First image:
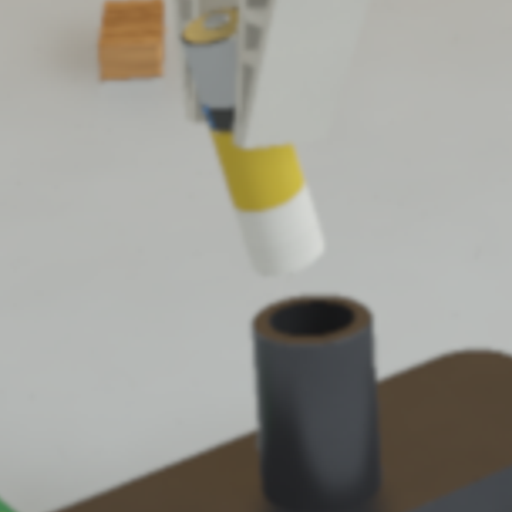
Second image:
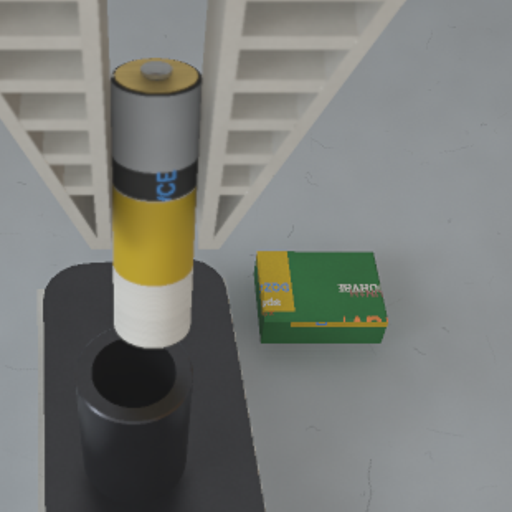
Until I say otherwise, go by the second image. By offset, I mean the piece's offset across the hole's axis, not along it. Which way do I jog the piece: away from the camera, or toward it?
toward
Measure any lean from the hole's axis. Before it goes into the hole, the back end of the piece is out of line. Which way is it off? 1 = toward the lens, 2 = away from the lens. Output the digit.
2
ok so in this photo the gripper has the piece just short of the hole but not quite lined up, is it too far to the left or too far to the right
too far to the right
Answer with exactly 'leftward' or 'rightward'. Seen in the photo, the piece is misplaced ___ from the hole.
rightward
